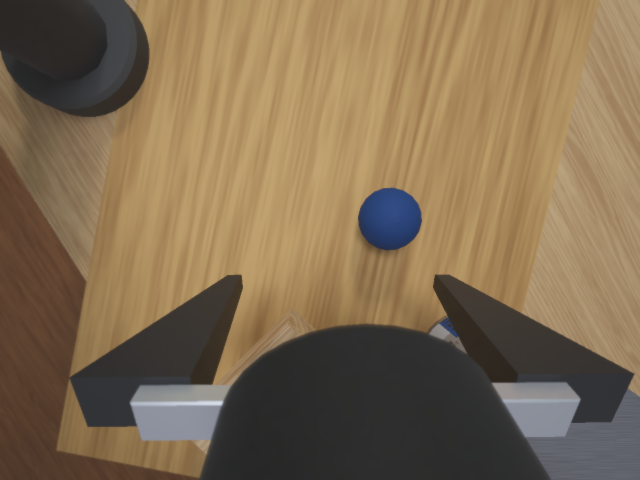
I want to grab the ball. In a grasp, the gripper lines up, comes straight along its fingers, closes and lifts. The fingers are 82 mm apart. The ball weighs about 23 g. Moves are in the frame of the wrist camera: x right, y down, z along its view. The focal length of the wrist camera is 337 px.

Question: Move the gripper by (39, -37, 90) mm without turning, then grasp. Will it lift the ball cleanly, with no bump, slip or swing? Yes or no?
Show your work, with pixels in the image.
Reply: Open fingertips: (327, 212) and (445, 212)
Their height above the table: 13 mm
Way in: clear.
The fingers overlap it by 30 mm from their tips.
Width at the pads: 41 mm
Once gripped, the pads press on it head-on.
Weight: about 23 g
Center of mass: (389, 219)
The pads can hold that.
Answer: Yes
